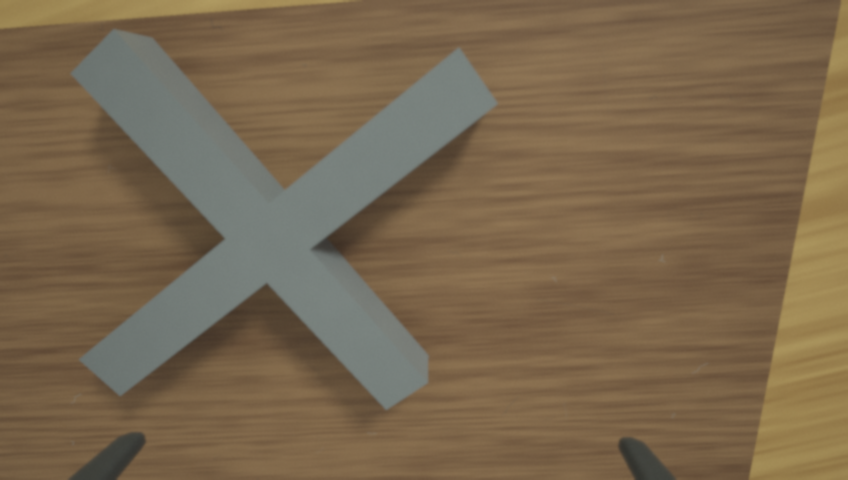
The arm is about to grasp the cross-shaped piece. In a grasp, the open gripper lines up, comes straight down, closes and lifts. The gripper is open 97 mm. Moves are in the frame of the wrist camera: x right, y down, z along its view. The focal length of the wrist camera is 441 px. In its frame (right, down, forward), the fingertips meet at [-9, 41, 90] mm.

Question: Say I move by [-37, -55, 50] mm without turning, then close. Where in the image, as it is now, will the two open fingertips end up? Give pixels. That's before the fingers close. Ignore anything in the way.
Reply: [127, 196] and [430, 197]

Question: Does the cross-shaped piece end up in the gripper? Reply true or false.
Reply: true

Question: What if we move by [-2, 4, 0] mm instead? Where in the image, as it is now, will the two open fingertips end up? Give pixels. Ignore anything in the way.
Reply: [135, 459] and [608, 465]

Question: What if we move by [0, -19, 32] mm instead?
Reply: [218, 317] and [567, 320]

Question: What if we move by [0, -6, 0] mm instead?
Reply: [143, 409] and [617, 414]
